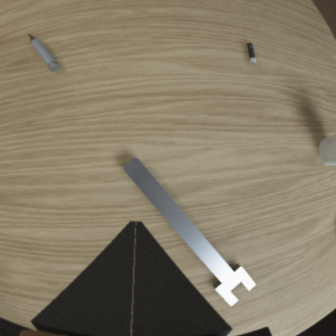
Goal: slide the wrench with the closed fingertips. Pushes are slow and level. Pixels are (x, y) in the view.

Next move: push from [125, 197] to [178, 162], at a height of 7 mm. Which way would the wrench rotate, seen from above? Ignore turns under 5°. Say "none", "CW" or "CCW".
CW

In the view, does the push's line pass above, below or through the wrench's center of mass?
Above it

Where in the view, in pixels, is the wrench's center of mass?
[200, 246]

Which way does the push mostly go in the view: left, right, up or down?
right
